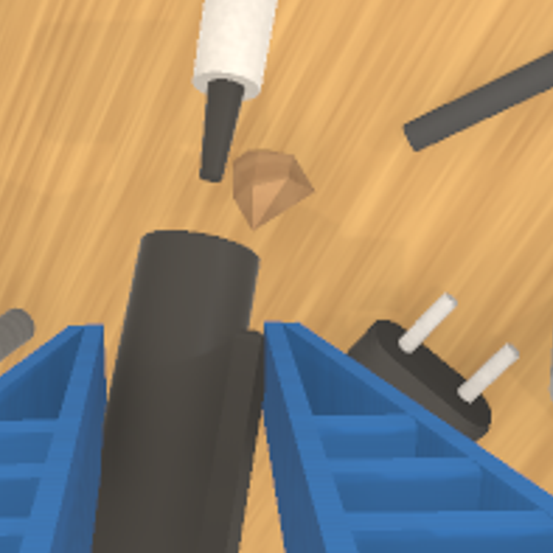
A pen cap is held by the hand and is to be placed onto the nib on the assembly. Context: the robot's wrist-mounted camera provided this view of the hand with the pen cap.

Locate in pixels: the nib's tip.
(210, 178)
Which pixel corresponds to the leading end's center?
(200, 248)
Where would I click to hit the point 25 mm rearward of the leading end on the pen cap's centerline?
(151, 512)
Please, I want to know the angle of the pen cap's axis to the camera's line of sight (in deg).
75 degrees
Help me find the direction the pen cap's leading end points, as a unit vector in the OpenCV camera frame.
[0.19, -0.94, 0.28]
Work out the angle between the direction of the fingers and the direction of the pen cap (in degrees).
57 degrees
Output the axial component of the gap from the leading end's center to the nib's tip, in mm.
6 mm
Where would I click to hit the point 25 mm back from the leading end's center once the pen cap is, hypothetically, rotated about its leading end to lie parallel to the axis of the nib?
(156, 512)
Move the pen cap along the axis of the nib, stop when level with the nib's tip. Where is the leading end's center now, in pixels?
(210, 190)
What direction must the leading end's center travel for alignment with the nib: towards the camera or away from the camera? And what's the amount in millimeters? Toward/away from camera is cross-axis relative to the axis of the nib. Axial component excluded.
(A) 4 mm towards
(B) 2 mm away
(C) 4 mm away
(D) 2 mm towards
A
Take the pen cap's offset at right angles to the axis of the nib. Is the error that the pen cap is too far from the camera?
Yes
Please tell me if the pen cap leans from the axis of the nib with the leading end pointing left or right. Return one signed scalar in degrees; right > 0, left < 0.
+1
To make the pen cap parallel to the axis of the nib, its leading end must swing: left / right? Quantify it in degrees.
left, 1 degree
